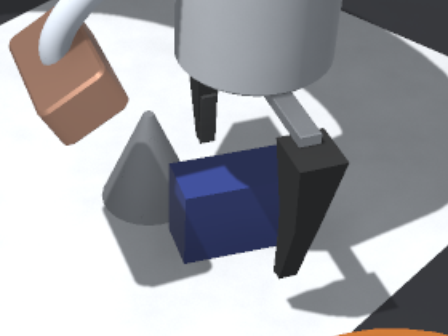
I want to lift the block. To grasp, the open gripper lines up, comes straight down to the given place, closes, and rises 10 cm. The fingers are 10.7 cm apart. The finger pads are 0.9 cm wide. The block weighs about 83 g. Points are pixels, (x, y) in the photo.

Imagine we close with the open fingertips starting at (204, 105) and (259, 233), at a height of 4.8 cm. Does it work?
No.
